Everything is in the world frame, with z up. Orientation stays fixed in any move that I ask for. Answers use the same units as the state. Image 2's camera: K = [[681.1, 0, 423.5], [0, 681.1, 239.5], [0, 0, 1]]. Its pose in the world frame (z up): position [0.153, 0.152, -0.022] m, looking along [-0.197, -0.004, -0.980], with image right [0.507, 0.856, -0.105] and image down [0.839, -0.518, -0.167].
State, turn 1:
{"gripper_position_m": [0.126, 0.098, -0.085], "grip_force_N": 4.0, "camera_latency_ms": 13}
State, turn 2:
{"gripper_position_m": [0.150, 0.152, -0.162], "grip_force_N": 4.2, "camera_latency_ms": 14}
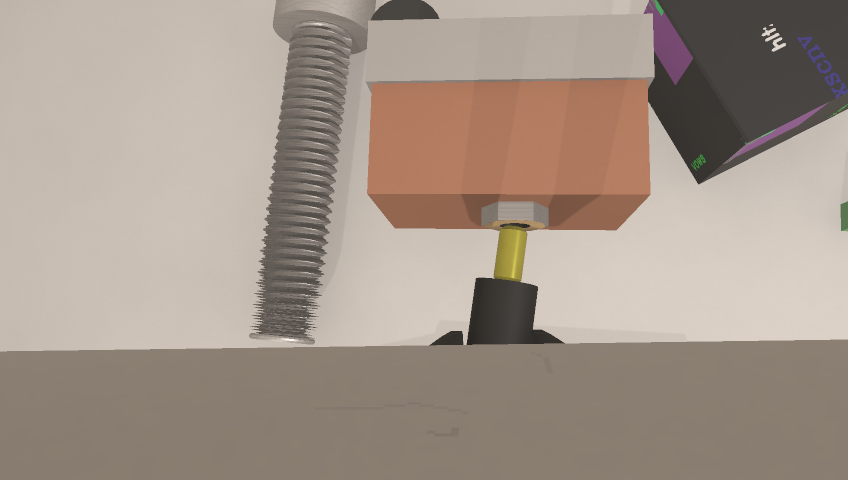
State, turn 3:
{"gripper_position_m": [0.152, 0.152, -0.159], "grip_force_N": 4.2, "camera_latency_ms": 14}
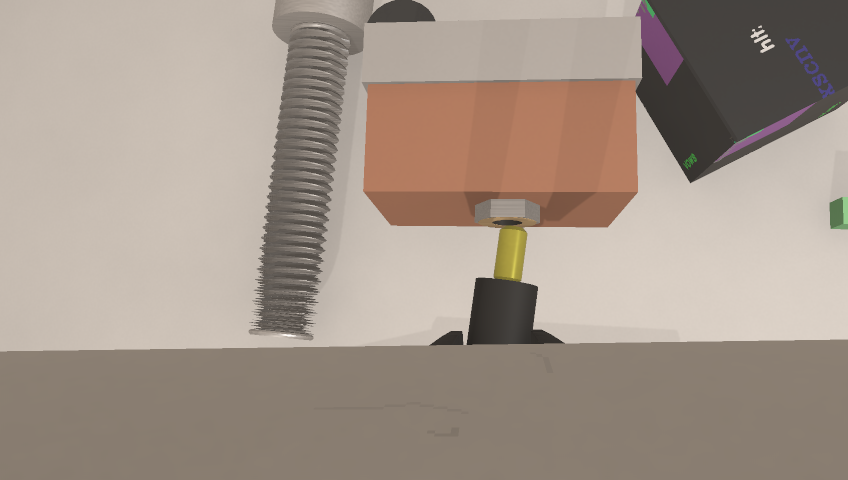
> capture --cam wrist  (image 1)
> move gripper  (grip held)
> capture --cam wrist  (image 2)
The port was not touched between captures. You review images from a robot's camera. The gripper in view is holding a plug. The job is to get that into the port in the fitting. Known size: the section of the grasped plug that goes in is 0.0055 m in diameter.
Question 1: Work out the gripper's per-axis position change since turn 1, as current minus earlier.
[0.026, 0.054, -0.074]

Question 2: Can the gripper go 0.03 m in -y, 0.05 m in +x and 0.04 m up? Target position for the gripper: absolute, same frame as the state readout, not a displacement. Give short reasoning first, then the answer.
Now at [0.152, 0.152, -0.159]
Move by [0.050, -0.030, 0.040]
x: 0.152 + 0.050 = 0.202
y: 0.152 - 0.030 = 0.122
z: -0.159 + 0.040 = -0.119
=> [0.202, 0.122, -0.119]
